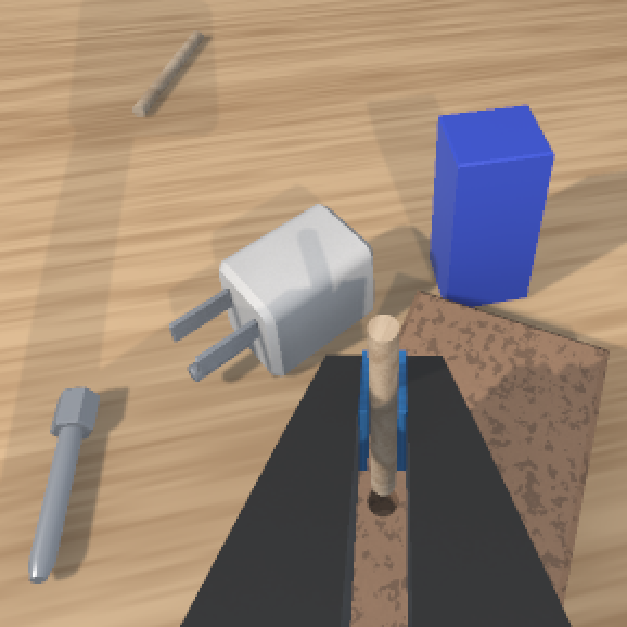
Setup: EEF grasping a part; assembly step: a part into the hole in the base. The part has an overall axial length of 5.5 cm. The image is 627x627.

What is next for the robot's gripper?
It's lined up and straight, so guide it straight in.
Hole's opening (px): (383, 500)
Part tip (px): (383, 483)
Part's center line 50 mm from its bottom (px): (383, 344)
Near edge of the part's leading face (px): (383, 495)
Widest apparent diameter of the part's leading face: 25 px
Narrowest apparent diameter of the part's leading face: 25 px
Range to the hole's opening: 17.9 cm
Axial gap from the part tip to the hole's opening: 8.5 mm
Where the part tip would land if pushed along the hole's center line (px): (383, 501)
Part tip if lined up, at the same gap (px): (383, 481)
